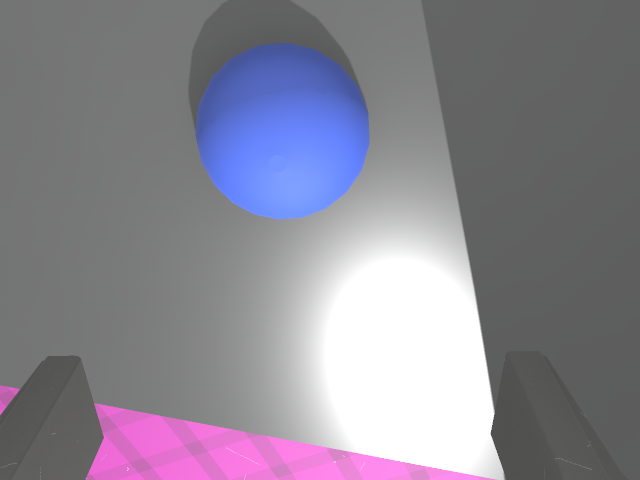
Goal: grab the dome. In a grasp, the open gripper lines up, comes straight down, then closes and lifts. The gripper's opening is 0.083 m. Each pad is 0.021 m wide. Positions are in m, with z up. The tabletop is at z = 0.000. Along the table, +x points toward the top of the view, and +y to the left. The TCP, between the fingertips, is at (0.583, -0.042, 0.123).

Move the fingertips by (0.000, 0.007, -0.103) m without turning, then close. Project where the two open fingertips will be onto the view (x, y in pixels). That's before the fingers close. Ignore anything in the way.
(176, 195) and (399, 192)

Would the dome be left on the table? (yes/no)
yes

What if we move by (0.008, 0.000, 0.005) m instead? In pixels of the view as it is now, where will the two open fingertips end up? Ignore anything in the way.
(75, 388) and (511, 384)
